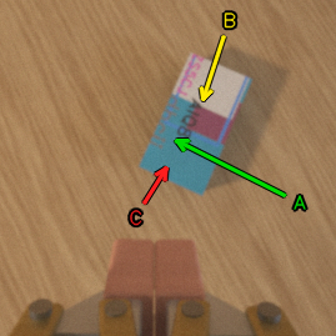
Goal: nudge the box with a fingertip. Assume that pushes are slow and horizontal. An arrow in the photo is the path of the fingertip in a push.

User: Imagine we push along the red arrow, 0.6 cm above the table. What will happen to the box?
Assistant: It slides along with almost no turn.
